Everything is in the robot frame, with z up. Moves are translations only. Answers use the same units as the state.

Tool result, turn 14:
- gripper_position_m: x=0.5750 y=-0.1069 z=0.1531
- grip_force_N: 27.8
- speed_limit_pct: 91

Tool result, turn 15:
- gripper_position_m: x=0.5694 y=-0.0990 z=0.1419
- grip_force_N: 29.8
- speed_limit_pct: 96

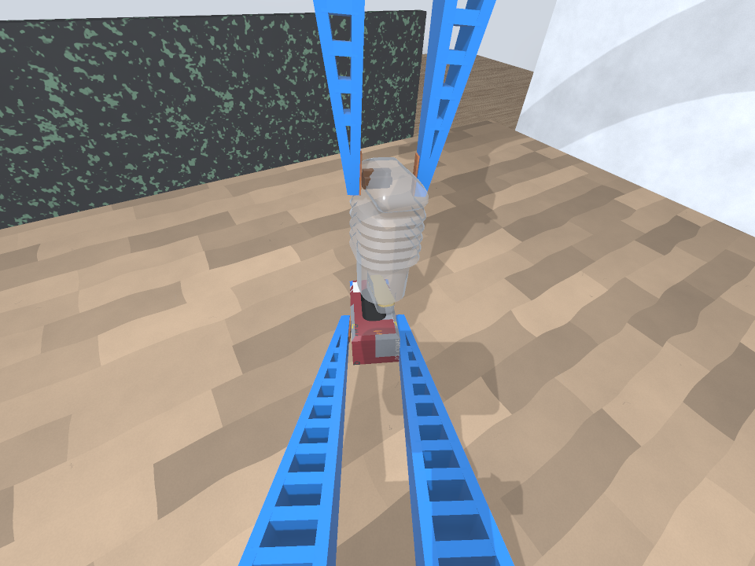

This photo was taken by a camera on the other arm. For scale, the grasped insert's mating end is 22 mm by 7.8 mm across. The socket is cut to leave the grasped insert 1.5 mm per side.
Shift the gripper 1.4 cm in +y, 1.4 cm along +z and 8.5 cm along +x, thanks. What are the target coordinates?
x=0.6544 y=-0.0850 z=0.1559
